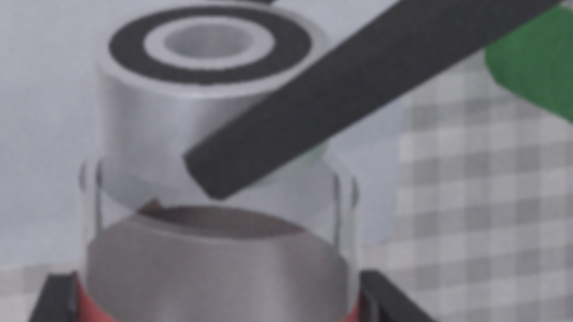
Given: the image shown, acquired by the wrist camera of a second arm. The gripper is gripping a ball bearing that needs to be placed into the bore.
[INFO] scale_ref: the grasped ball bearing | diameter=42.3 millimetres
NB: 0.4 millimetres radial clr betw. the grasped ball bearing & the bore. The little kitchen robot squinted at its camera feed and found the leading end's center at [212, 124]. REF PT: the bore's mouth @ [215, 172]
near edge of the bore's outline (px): [215, 229]
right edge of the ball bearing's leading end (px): [331, 125]
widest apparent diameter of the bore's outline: 245 px
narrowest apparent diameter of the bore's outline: 100 px
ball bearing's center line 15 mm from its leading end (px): [208, 48]
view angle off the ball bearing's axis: 61 degrees
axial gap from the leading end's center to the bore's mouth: 7.4 mm
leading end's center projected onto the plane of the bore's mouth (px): [212, 163]
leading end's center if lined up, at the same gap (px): [215, 131]

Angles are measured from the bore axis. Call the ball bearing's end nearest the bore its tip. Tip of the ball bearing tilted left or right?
Right

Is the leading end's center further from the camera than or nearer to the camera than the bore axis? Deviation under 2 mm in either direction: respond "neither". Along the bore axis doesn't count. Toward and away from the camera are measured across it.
further

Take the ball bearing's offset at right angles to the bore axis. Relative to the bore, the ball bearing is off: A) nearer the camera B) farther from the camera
B

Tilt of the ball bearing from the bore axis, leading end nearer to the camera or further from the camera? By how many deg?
further, 9 degrees
